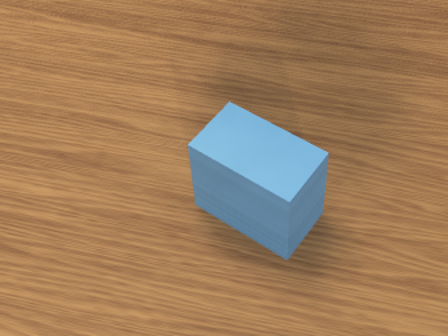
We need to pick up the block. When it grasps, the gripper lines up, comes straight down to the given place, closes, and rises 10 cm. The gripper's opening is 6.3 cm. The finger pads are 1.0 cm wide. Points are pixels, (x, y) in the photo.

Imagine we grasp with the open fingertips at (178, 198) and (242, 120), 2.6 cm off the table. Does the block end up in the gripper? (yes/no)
yes
